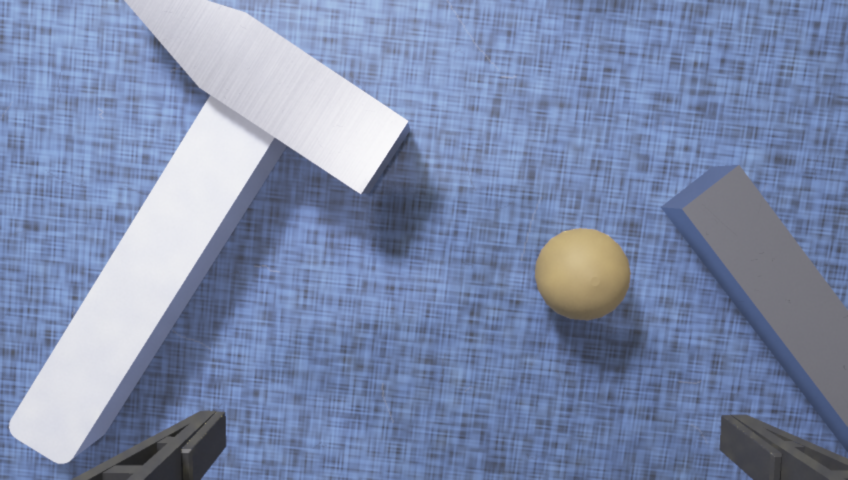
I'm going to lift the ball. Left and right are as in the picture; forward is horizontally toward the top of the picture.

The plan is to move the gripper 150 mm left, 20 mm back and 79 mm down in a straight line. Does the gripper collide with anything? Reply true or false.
false
